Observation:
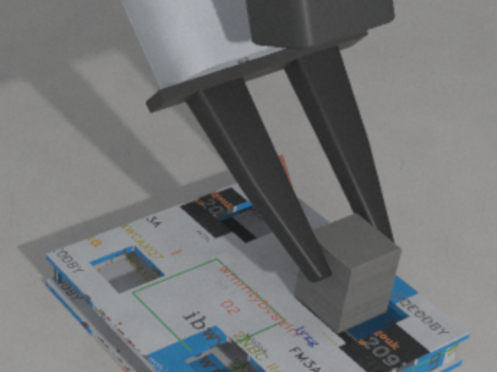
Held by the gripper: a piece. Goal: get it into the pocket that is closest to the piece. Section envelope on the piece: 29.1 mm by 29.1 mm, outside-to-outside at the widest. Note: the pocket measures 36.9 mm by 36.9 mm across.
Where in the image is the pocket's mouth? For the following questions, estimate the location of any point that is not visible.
(351, 306)

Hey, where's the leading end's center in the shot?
(339, 303)

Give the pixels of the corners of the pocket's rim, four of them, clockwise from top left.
(293, 296), (353, 270), (410, 316), (348, 345)

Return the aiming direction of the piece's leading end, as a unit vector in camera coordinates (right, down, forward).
[-0.05, 0.82, 0.57]

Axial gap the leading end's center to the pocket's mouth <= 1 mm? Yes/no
Yes

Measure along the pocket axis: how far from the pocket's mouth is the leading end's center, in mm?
0.6 mm

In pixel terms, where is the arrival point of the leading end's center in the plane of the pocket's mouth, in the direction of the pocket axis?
(339, 304)
